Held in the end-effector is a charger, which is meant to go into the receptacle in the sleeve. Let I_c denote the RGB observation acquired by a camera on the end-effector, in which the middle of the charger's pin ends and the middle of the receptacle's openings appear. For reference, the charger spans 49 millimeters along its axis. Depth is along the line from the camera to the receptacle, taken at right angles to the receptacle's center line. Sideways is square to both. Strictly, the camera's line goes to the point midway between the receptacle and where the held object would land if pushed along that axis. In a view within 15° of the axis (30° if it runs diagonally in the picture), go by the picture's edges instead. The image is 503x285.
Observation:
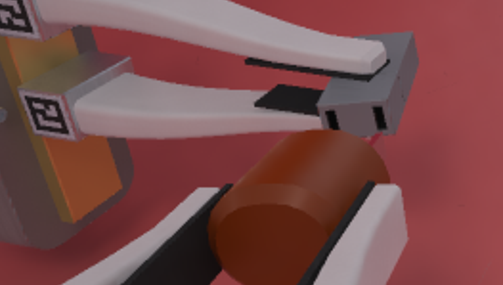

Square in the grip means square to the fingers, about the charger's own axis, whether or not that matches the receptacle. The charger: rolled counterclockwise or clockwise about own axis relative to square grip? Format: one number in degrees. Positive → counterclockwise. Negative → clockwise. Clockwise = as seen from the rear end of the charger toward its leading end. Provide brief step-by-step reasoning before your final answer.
Across its leading end, its midline runs from (327, 147) to (385, 143)
Square in the fingers, that would run from (326, 146) to (385, 145)
So it's rolled about 3° counterclockwise
Final answer: 3

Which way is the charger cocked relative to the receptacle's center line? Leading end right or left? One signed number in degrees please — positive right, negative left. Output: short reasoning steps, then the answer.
Leading end at (356, 145)
30 mm back along its center line: (311, 202)
If it were straight, that would be at (327, 215)
The difference has a component of 19.9 px left
At about 5.06 px/mm, that's 19.9 / 5.06 = 3.9 mm
Its rear end leans asin(3.9 / 30) = 7° that way, so its leading end points right
Final answer: 7

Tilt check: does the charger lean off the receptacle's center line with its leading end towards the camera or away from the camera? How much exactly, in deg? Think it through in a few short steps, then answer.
If it were straight, the charger would be seen about 31° from end-on
It's seen about 29° from end-on
Its rear end leans 31 - 29 = 2° towards the camera, so its leading end points away from the camera
Final answer: Away, 2°

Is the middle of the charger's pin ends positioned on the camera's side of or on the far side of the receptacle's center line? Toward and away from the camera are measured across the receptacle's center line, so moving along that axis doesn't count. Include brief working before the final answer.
Leading end at (356, 145), receptacle at (356, 120)
Gap along the axis ≈ 28.3 mm
Pushed straight in, it lands at (376, 94)
Its miss has a component of 31.4 px towards the camera
Scale that way ≈ 3.23 px/mm
Offset = 31.4 / 3.23 = 9.7 mm
Final answer: Camera's side
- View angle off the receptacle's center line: 30°
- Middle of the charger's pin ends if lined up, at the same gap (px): (333, 173)
